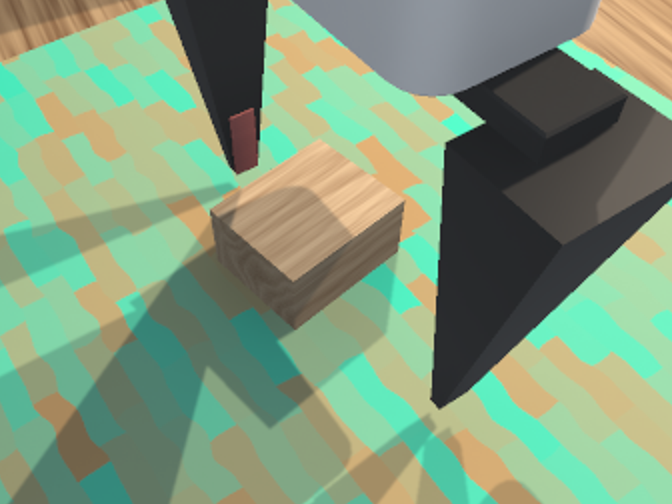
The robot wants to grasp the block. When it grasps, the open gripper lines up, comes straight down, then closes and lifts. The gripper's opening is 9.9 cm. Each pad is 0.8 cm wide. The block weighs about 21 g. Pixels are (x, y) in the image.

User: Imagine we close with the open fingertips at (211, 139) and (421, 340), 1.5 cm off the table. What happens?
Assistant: It's held firmly, and lifts cleanly.
